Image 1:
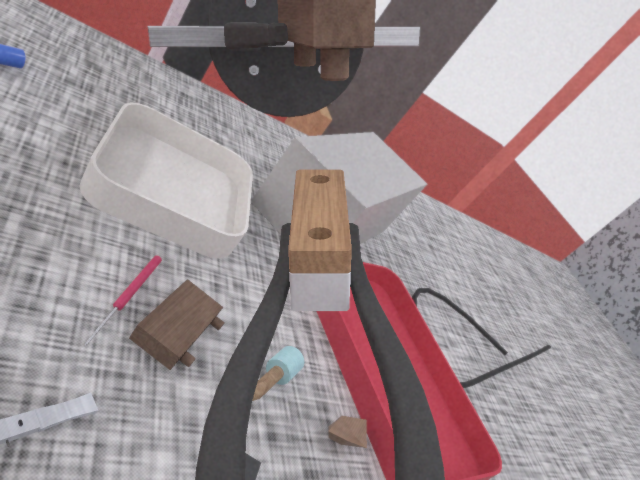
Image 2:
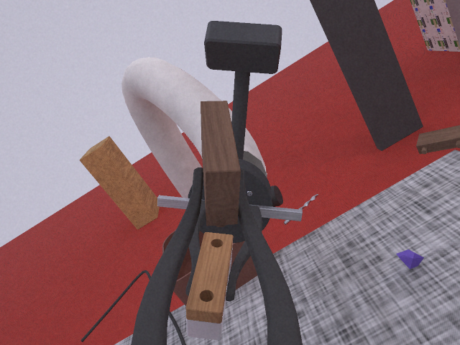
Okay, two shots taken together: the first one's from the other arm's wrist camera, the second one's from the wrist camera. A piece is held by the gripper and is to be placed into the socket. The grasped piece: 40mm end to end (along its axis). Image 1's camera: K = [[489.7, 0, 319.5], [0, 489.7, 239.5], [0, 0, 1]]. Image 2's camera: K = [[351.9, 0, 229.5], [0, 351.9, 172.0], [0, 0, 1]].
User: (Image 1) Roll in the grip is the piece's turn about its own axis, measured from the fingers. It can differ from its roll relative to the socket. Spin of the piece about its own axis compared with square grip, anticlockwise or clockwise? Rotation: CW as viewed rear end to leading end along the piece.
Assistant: anticlockwise

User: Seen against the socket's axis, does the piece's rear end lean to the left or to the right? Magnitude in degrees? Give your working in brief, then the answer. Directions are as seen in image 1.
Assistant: Leading end at (317, 71)
10 mm back along its center line: (317, 33)
If it were straight, that would be at (317, 34)
The difference has a component of 0.1 px to the right
At about 3.63 px/mm, that's 0.1 / 3.63 = 0.0 mm
Its rear end leans asin(0.0 / 10) = 0° that way
=> 0°

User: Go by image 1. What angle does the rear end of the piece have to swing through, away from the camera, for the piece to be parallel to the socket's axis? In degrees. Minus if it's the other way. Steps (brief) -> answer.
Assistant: Leading end at (317, 71)
10 mm back along its center line: (317, 33)
If it were straight, that would be at (317, 34)
The difference has a component of 0.8 px further from the camera
At about 0.61 px/mm, that's 0.8 / 0.61 = 1.3 mm
Its rear end leans asin(1.3 / 10) = 7° that way, so its leading end points nearer to the camera
=> -7

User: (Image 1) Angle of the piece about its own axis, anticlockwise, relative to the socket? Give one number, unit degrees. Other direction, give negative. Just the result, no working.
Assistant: 12

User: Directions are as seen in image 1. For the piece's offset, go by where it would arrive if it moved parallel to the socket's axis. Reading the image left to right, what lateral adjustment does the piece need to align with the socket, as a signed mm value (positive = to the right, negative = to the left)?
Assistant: +0.6 mm

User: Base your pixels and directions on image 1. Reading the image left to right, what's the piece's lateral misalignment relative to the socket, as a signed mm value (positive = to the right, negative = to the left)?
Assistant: -0.6 mm

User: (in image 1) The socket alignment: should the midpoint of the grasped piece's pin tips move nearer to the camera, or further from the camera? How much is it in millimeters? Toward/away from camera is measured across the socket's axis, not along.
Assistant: further, 8.2 mm

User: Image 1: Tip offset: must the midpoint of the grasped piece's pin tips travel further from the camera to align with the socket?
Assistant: yes
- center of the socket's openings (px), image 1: (319, 203)
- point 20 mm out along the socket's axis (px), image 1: (319, 149)
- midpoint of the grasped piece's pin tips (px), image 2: (217, 194)
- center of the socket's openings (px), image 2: (212, 267)
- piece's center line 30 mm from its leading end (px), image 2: (217, 148)
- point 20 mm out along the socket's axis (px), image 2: (212, 241)
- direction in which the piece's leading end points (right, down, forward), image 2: [-0.03, 0.77, 0.64]
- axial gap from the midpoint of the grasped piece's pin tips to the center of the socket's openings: 46.6 mm
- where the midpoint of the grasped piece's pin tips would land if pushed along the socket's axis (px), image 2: (215, 257)
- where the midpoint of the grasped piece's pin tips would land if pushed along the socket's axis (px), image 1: (318, 214)

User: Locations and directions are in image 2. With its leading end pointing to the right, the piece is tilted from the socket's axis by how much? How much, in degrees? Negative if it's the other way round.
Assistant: 1

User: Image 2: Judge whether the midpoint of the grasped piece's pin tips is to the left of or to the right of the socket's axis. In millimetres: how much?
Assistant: right, 1.6 mm

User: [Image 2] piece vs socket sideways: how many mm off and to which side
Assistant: 1.6 mm, right
